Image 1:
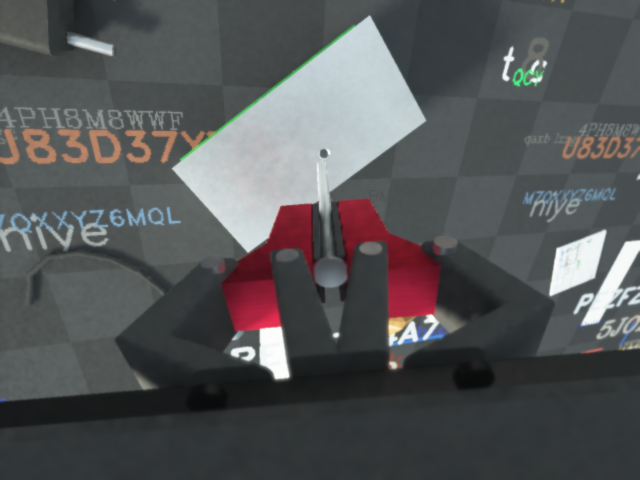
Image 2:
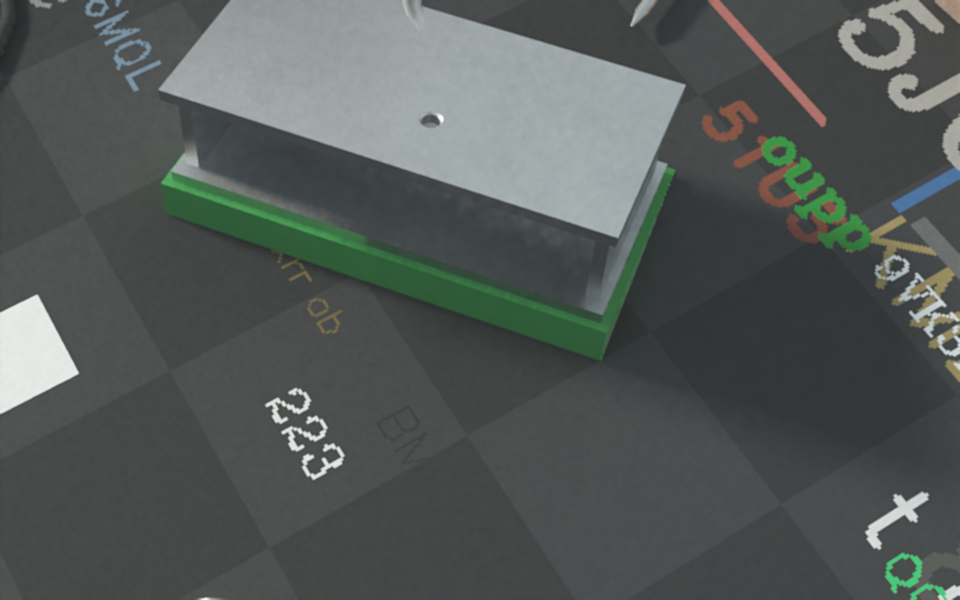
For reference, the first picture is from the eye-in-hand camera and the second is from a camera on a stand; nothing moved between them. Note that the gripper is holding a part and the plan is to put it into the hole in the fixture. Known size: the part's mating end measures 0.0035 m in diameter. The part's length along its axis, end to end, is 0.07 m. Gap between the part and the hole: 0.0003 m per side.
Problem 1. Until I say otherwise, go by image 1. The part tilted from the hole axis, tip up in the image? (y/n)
yes
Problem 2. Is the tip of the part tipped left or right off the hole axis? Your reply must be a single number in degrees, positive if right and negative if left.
7
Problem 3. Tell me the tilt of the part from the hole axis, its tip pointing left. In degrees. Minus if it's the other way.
-7
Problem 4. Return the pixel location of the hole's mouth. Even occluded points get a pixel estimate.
(324, 153)
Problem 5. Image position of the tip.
(321, 160)
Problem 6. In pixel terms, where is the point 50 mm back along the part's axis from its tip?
(326, 225)
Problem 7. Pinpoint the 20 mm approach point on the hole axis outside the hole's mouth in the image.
(332, 159)
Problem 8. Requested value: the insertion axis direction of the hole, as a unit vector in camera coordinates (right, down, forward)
[-0.17, -0.33, 0.93]
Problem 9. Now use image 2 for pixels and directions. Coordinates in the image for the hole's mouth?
(431, 119)
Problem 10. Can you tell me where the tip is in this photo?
(420, 31)
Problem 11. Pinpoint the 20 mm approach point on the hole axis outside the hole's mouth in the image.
(434, 45)
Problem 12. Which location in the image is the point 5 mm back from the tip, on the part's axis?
(415, 11)
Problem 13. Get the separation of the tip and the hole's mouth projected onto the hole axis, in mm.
20.5 mm
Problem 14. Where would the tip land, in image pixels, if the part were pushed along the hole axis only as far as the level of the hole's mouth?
(418, 107)
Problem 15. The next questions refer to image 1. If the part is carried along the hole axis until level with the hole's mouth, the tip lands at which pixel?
(313, 154)
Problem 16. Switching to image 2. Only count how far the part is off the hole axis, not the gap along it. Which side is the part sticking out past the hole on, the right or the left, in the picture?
left
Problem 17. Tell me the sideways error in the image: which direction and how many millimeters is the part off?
Left, 2.8 mm
